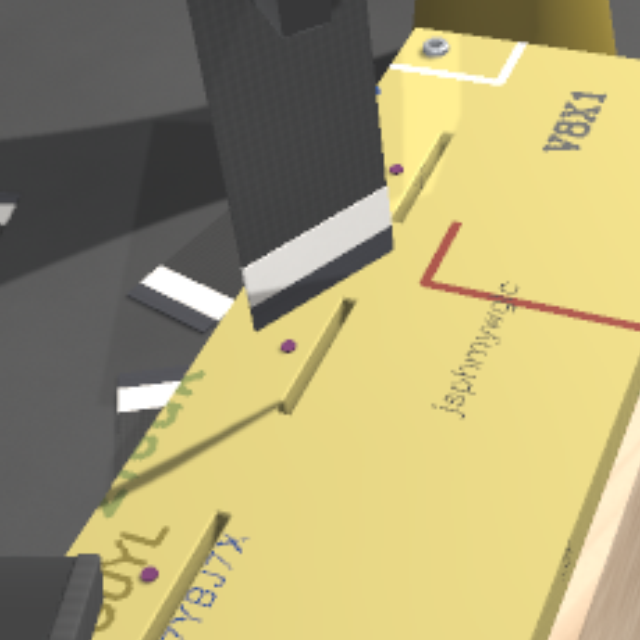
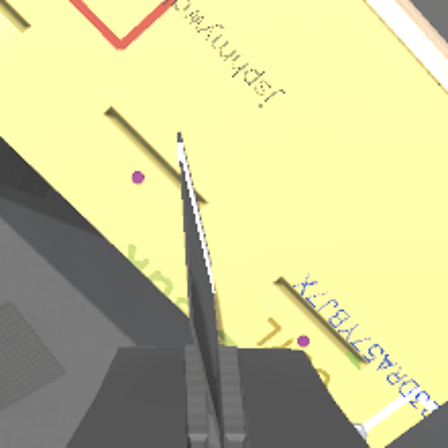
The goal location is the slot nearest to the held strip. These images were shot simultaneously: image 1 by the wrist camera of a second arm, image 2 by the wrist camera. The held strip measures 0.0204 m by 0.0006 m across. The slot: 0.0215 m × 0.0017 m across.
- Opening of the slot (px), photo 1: (317,353)
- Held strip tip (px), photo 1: (325,288)
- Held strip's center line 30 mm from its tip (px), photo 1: (293,82)
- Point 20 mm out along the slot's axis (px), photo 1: (300,233)
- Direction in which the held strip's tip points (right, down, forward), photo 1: [0.11, 0.70, 0.71]
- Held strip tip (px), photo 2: (194,197)
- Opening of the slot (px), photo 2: (156,160)
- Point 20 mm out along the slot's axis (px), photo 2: (153,212)
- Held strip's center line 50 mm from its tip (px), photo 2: (211,396)
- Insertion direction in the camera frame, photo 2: [0.03, -0.36, 0.93]
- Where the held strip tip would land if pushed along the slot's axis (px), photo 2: (193,158)
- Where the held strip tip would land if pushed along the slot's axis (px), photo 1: (337,380)
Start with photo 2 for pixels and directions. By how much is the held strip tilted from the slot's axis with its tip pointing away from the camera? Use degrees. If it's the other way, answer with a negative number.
-2
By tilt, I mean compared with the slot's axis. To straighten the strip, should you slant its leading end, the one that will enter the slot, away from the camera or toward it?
away
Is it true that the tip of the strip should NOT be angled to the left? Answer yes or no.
yes
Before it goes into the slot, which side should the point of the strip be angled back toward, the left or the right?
It should be angled back toward the right.
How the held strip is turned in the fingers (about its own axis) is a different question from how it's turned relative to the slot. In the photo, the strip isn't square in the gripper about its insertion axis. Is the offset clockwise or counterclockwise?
Counterclockwise
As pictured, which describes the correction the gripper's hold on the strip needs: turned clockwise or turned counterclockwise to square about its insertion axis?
It needs to be turned clockwise.
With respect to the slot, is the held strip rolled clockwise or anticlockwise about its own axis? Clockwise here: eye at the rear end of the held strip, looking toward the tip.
Clockwise
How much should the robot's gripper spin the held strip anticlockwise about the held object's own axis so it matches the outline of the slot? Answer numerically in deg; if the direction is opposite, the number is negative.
31
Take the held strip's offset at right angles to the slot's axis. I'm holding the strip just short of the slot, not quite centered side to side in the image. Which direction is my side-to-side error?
Rightward.
